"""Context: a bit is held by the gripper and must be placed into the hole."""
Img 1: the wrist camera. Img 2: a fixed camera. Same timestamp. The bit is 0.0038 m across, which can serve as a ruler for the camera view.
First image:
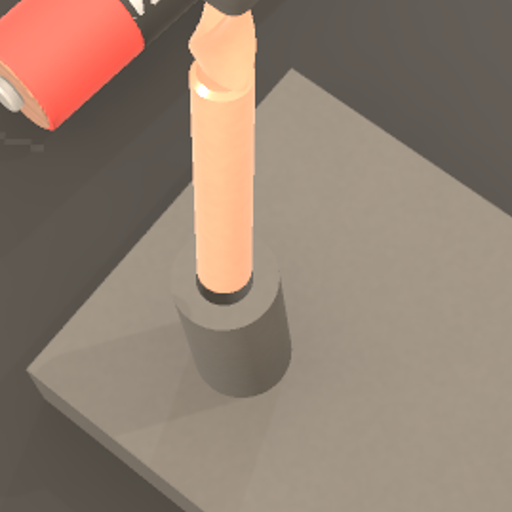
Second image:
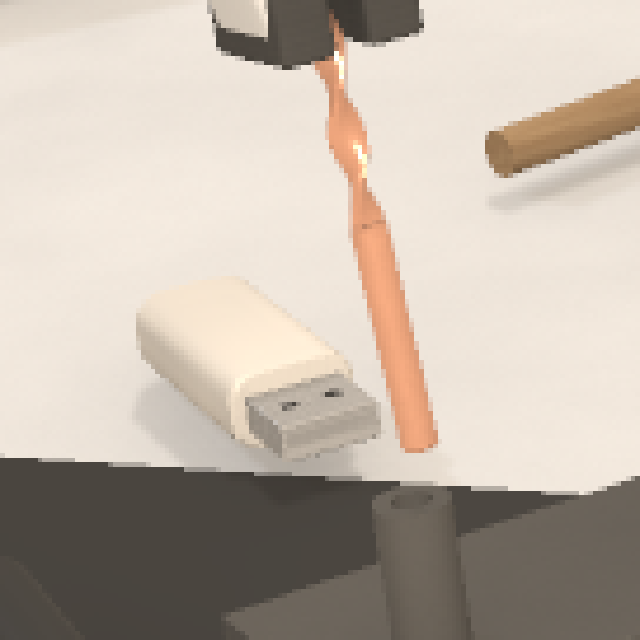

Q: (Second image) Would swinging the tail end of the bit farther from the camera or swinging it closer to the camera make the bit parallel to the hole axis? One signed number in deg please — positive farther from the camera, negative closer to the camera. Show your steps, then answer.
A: If it were straight, the bit would be seen about 68° from end-on
It's seen about 76° from end-on
Its tail end leans 76 - 68 = 8° farther from the camera, so its lower end points closer to the camera
Answer: -8
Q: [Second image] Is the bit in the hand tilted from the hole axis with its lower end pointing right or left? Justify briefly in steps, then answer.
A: Lower end at (421,448)
30 mm back along its center line: (351,156)
If it were straight, that would be at (377,162)
The difference has a component of 24.8 px left
At about 10.43 px/mm, that's 24.8 / 10.43 = 2.4 mm
Its tail end leans asin(2.4 / 30) = 5° that way, so its lower end points right
Answer: right
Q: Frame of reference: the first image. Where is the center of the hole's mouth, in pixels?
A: (224,278)
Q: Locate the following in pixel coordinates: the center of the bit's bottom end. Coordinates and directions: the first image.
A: (224,271)
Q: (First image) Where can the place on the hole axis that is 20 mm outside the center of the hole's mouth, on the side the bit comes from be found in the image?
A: (194,158)
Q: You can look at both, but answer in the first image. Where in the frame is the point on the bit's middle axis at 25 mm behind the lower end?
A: (222,52)
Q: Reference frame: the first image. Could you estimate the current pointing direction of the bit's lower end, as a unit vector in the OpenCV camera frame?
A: [0.02, 0.48, 0.88]
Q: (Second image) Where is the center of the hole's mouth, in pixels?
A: (411,500)
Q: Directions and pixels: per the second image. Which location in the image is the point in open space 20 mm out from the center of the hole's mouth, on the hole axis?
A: (382,312)
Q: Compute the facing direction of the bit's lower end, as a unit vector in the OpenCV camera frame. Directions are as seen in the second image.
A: [0.22, 0.96, 0.17]
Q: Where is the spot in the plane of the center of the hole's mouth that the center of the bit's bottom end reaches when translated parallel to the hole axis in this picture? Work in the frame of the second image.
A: (428,498)
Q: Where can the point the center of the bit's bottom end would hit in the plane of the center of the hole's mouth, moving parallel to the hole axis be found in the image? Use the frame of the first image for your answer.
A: (231,299)
